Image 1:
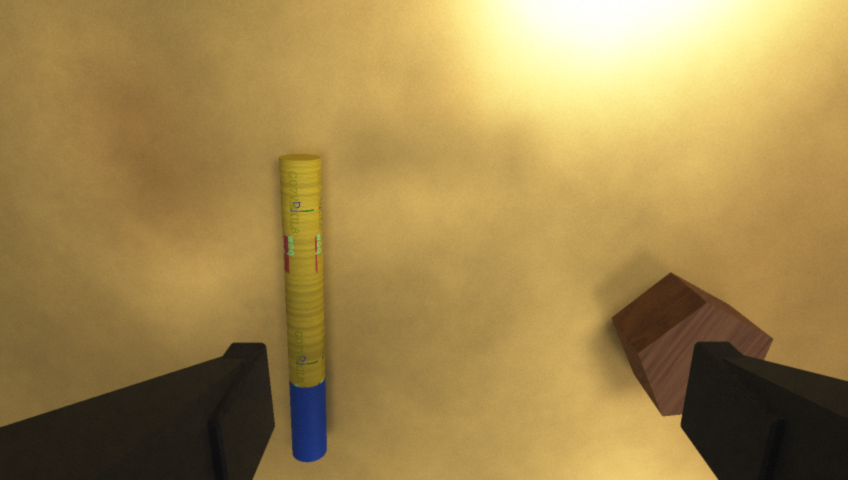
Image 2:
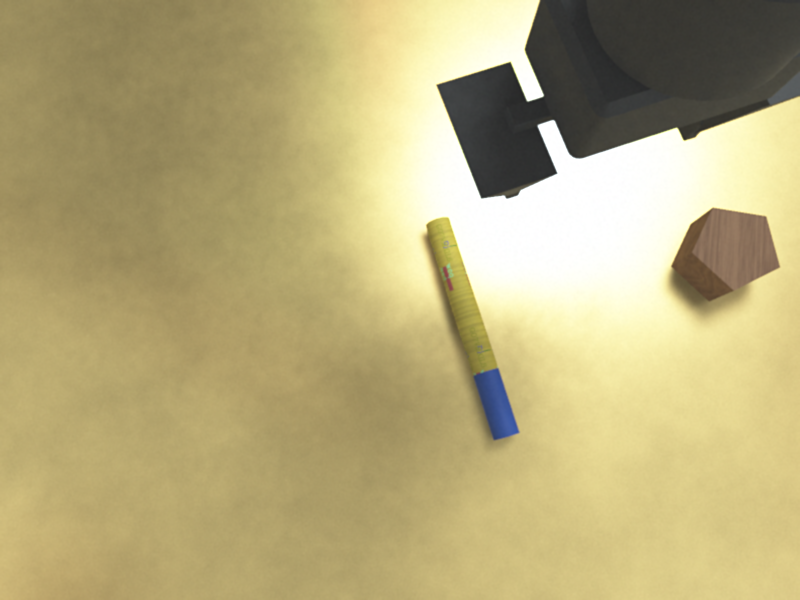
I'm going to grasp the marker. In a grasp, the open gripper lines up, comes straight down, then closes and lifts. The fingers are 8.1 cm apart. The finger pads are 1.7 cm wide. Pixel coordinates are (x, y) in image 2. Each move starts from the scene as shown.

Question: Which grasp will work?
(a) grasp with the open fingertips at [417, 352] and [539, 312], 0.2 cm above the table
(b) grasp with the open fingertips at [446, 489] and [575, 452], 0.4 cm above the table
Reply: (a)
